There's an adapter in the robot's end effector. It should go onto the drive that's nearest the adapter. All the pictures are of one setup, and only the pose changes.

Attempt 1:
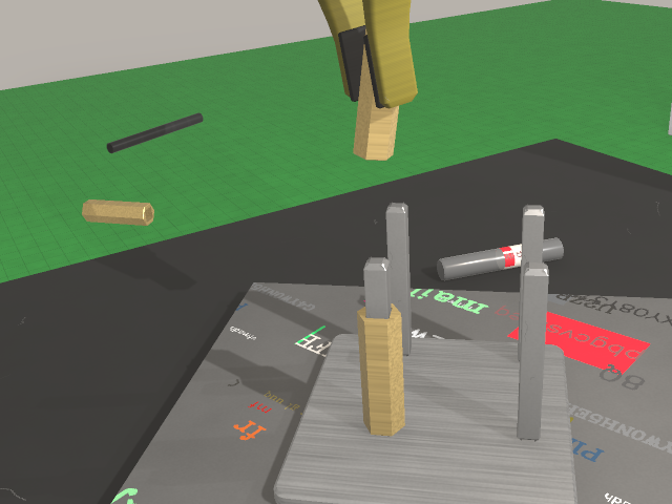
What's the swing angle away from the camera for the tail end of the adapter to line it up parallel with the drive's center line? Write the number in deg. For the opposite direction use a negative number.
0

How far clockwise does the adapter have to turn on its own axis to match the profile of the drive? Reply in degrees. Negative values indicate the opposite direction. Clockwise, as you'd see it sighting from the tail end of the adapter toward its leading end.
19

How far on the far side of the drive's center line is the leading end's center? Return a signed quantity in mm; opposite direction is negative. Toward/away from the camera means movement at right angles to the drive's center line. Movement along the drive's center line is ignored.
0.9

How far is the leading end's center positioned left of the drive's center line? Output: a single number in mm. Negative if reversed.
6.8
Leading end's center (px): (373, 154)

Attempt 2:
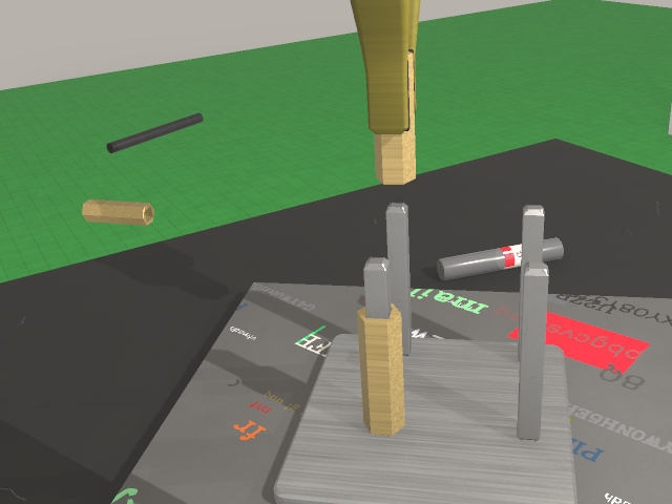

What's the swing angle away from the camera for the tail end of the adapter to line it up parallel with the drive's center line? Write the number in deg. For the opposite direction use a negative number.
0

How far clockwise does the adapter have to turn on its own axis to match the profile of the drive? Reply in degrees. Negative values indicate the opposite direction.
0

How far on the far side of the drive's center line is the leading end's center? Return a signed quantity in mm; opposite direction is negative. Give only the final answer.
0.0

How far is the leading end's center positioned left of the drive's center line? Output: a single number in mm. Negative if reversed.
0.0
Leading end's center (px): (395, 178)

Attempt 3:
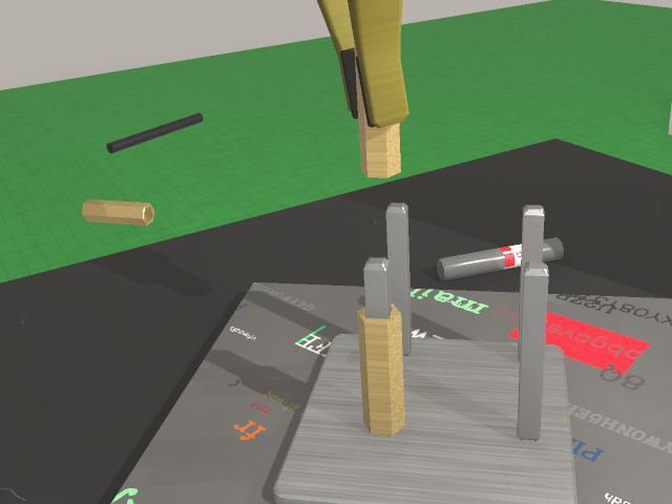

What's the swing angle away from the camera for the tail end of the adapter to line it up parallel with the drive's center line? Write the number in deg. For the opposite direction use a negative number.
0

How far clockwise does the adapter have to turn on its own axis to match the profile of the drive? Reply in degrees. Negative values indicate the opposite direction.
-1

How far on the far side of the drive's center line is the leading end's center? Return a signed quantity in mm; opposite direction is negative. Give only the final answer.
0.8

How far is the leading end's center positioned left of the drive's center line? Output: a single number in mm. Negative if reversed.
4.6
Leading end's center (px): (380, 172)
